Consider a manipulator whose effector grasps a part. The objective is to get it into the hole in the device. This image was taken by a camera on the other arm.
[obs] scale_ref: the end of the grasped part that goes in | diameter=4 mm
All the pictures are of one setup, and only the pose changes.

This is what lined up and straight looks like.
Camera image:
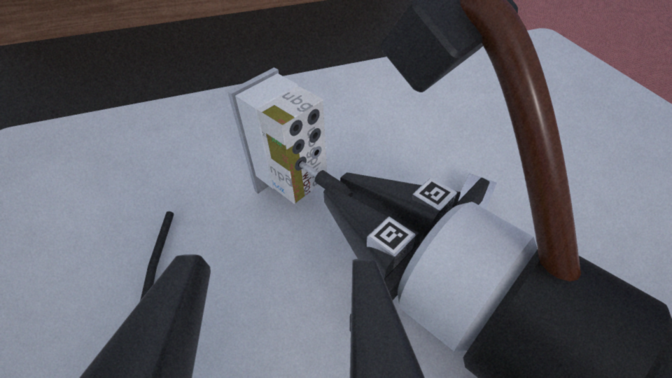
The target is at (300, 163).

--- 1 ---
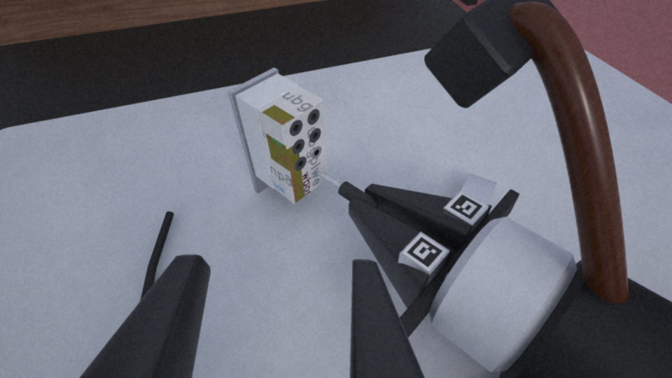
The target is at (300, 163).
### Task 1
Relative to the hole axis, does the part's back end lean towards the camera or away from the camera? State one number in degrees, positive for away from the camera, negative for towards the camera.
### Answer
2
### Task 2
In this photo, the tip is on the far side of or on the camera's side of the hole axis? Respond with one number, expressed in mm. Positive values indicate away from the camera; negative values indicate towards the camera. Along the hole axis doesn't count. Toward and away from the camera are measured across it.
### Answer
2.1
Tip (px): (322, 174)
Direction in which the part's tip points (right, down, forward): [-0.74, -0.50, 0.45]

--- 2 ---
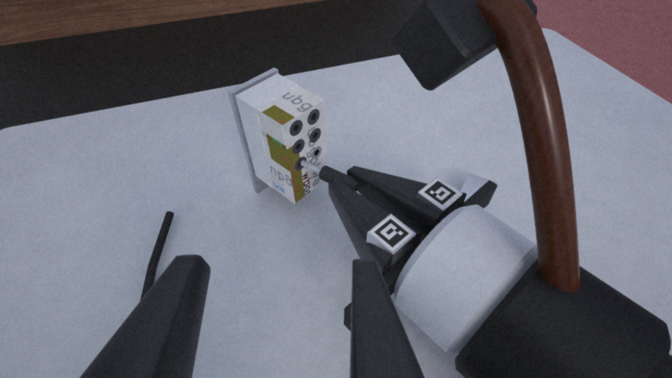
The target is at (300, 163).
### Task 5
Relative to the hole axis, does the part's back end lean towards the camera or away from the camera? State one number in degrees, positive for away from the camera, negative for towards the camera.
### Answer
1
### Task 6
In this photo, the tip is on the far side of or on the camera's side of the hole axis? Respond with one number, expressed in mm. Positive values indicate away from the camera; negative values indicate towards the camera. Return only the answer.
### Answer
-1.2
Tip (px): (301, 162)
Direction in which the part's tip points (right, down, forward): [-0.80, -0.39, 0.45]

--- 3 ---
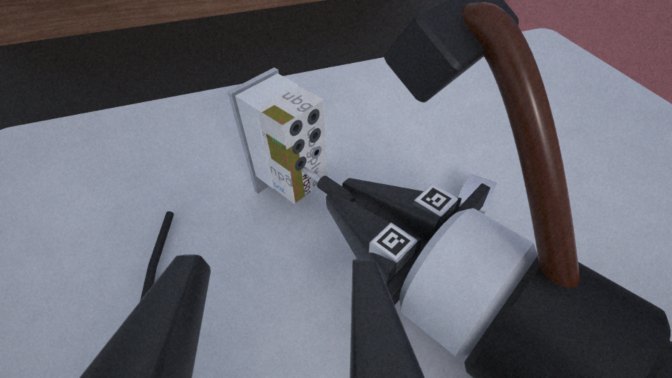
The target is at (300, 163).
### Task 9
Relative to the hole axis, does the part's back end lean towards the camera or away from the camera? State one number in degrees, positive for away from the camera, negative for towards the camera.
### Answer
0
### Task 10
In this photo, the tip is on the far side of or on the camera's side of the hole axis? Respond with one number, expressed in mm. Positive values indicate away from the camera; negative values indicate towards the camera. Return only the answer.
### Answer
3.6
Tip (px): (303, 168)
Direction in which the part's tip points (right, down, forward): [-0.72, -0.50, 0.47]

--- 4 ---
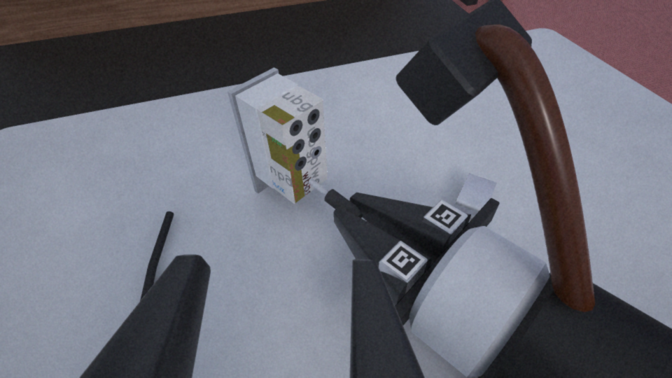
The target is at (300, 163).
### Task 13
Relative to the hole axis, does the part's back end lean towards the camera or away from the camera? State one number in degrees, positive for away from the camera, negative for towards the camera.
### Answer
2
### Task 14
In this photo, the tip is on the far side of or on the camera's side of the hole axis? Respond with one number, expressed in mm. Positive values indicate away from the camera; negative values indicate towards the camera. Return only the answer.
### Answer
4.9
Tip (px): (310, 180)
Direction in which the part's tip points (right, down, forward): [-0.72, -0.54, 0.44]

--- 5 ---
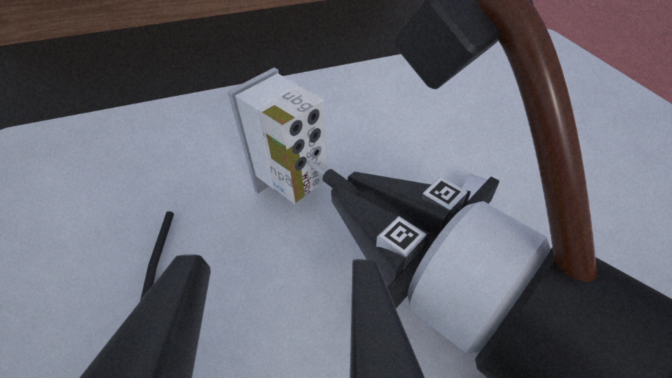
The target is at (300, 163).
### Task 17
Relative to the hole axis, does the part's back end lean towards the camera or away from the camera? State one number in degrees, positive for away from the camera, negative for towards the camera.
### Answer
-2
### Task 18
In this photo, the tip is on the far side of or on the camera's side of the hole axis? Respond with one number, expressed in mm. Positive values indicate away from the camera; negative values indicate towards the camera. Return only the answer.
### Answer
0.6
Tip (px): (309, 161)
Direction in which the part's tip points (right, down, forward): [-0.69, -0.52, 0.51]

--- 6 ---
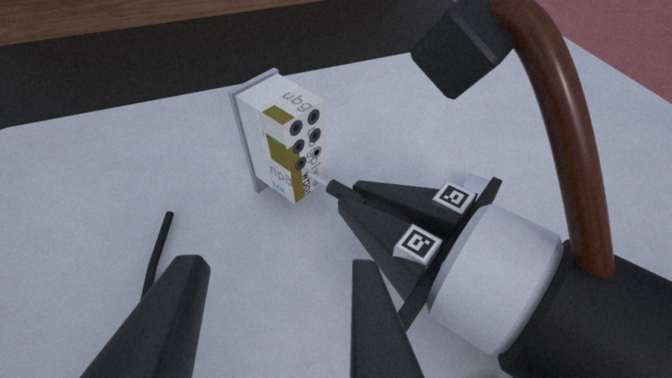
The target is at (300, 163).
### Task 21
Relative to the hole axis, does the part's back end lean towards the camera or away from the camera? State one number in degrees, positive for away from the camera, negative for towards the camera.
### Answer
3
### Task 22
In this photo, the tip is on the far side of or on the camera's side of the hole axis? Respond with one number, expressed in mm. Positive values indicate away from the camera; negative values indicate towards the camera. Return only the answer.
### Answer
-1.4
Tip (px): (309, 173)
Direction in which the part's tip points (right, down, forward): [-0.79, -0.45, 0.42]

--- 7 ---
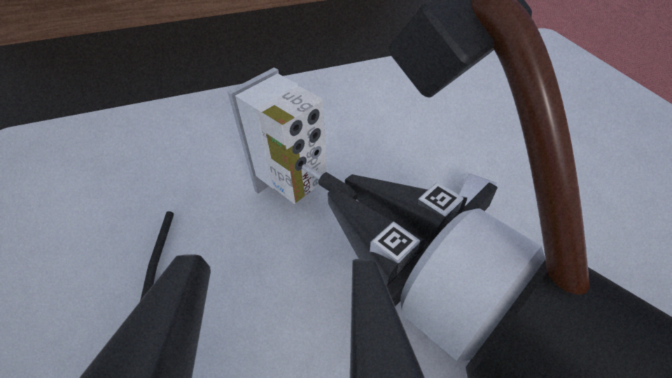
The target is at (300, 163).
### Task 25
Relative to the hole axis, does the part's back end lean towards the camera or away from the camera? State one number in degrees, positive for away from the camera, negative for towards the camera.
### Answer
0
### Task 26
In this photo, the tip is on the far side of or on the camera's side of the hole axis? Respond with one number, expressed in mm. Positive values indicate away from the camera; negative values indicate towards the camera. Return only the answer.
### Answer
-1.7
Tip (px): (303, 166)
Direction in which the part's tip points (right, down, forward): [-0.74, -0.48, 0.47]
